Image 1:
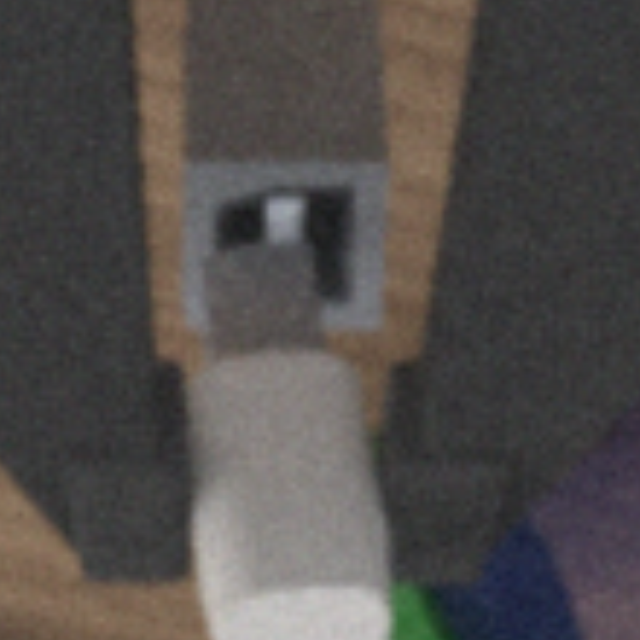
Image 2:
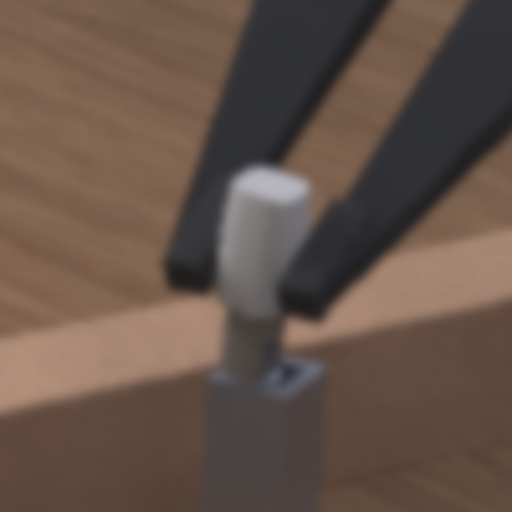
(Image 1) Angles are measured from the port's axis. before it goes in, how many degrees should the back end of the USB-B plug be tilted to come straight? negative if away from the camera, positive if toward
+2°
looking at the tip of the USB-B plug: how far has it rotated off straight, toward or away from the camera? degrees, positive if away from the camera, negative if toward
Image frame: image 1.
-2°
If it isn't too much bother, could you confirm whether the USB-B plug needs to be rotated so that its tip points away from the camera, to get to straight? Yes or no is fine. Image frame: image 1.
Yes
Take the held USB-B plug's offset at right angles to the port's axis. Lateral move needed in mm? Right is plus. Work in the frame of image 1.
2.1 mm
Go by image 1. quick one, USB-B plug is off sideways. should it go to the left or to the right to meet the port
to the right
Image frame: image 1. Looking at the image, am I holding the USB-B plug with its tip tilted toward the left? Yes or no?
Yes
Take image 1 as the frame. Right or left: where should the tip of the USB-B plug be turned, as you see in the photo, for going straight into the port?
right
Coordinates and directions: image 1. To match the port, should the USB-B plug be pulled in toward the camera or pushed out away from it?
Pulled in
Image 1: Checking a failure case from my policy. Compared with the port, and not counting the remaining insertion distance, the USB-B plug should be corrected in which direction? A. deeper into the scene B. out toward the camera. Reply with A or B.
B
